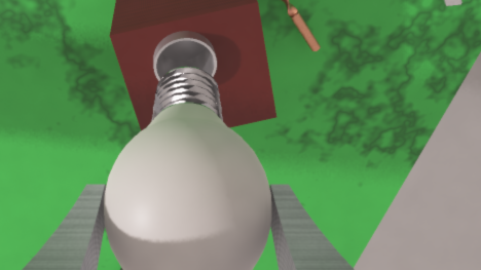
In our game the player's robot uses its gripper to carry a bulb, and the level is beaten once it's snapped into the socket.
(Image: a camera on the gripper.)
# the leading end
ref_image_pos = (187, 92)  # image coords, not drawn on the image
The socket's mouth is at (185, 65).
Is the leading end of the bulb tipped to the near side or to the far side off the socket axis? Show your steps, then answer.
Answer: If it were straight, the bulb would be seen about 36° from end-on
It's seen about 33° from end-on
Its back end leans 36 - 33 = 3° to the near side, so its leading end points to the far side
Answer: Far side

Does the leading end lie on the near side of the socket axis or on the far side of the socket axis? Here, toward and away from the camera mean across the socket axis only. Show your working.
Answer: Leading end at (187, 92), socket at (185, 65)
Gap along the axis ≈ 28.4 mm
Pushed straight in, it lands at (182, 55)
Its miss has a component of 10.6 px to the near side
Scale that way ≈ 1.83 px/mm
Offset = 10.6 / 1.83 = 5.8 mm
Answer: Near side

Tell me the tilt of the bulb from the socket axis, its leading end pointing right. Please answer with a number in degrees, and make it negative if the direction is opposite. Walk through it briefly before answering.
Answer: Leading end at (187, 92)
50 mm back along its center line: (187, 187)
If it were straight, that would be at (199, 193)
The difference has a component of 11.2 px left
At about 3.36 px/mm, that's 11.2 / 3.36 = 3.3 mm
Its back end leans asin(3.3 / 50) = 4° that way, so its leading end points right
Answer: +4
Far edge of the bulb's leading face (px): (190, 116)
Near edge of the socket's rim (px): (182, 40)
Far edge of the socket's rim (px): (188, 89)
